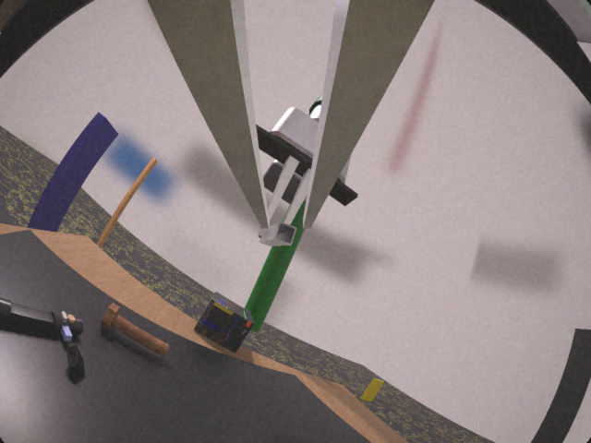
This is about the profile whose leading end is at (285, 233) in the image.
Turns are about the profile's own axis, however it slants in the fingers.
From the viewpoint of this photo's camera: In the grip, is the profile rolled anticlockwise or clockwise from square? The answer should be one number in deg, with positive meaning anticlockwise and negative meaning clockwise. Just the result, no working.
11

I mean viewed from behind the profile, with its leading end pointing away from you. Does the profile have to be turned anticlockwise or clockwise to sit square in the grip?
Anticlockwise

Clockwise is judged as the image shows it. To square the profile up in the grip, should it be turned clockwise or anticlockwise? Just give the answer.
Clockwise
